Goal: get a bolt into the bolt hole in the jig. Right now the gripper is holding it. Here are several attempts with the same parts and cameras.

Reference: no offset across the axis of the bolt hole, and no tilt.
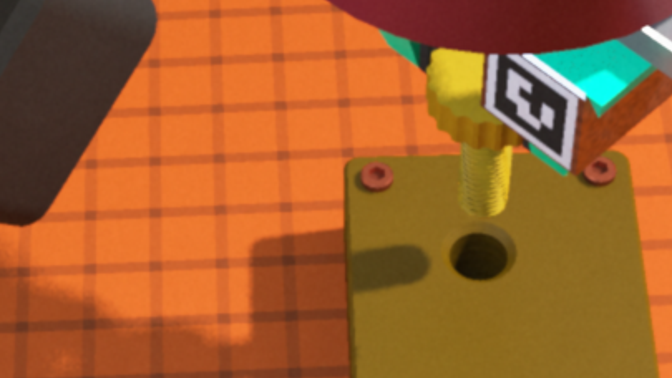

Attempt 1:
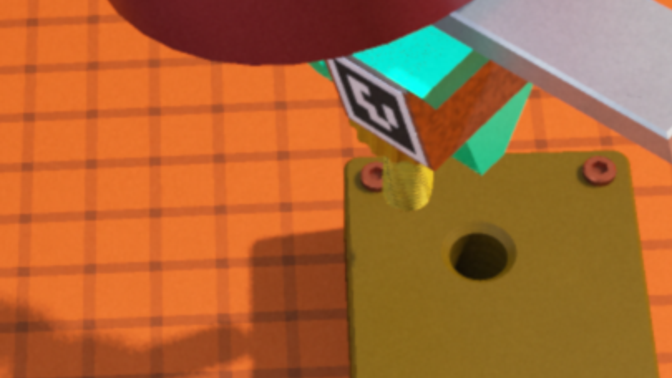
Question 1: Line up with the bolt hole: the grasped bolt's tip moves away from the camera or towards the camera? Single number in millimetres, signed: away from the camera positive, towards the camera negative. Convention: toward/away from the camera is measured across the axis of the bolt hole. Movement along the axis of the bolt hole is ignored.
-0.6

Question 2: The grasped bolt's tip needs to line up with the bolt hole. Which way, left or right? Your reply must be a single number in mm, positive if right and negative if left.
+12.0
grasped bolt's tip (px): (407, 191)
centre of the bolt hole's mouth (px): (478, 251)
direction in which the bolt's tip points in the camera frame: [0.06, 0.53, 0.85]

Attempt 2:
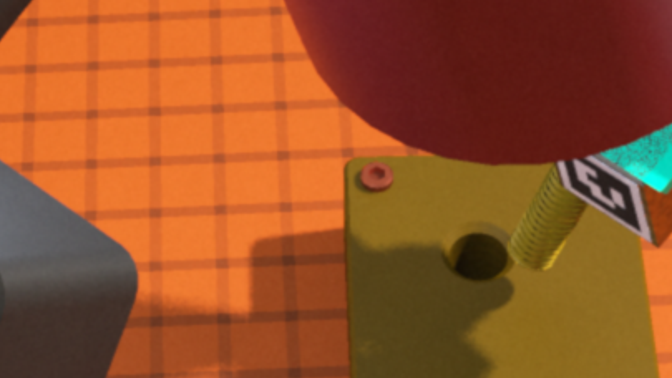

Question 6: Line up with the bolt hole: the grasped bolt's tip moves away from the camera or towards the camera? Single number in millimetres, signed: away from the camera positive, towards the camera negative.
+5.5

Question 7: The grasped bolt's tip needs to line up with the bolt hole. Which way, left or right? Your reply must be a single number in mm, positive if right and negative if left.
-8.1
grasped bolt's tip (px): (529, 253)
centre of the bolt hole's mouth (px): (478, 251)
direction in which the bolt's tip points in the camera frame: [-0.29, 0.69, 0.66]

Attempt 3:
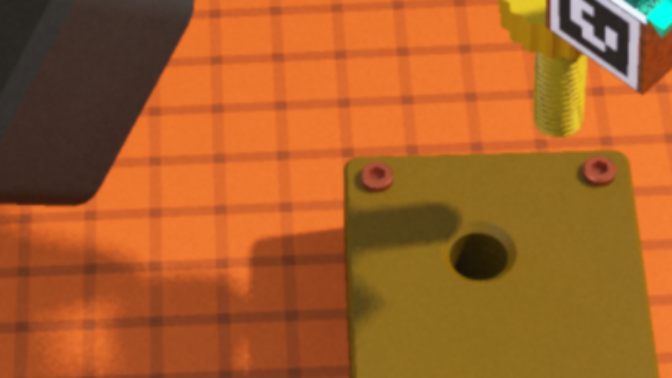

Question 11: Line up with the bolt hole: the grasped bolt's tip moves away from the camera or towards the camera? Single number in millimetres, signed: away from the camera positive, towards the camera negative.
-10.8

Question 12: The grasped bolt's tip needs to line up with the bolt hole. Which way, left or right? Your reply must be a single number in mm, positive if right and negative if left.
-10.7
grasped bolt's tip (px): (558, 120)
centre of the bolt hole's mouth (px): (478, 251)
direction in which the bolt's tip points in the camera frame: [0.09, 0.66, 0.75]

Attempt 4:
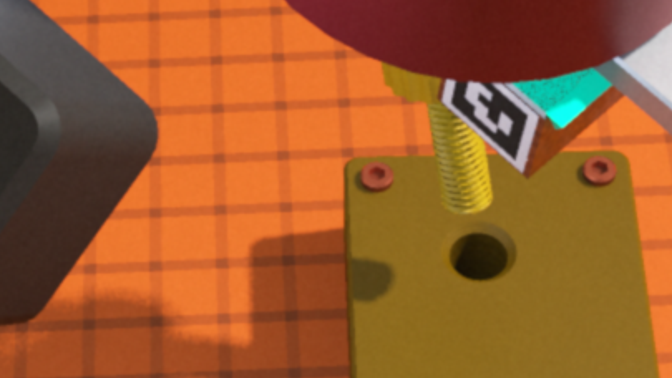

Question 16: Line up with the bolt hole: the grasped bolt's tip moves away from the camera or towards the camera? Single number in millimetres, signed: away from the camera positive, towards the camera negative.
+3.1

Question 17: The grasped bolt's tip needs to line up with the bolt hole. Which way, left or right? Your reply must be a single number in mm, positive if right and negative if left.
+2.3
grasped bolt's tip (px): (467, 201)
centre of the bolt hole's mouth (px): (478, 251)
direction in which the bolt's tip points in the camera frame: [0.20, 0.83, 0.53]

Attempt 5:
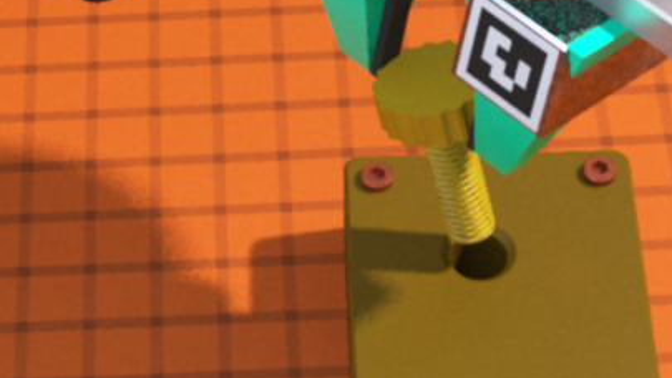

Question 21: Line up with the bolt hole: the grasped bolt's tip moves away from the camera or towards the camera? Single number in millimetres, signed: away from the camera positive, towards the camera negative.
-0.4

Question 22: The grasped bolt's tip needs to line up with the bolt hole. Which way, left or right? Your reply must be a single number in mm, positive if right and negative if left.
+1.4
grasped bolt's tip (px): (471, 228)
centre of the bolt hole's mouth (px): (478, 251)
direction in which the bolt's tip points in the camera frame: [0.27, 0.78, 0.57]
